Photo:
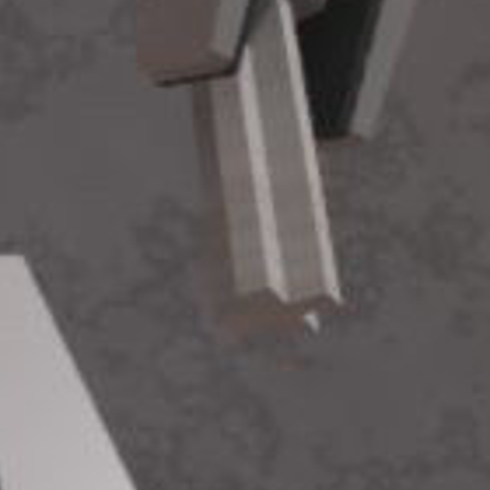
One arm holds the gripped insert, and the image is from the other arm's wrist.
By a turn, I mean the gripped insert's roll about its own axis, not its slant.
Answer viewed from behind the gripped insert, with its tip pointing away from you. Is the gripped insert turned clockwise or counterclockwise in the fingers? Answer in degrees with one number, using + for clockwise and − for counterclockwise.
-13.9
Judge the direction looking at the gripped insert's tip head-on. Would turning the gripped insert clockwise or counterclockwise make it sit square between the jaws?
Counterclockwise
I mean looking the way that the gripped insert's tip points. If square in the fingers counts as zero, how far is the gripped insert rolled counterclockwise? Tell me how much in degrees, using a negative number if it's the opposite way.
13.9
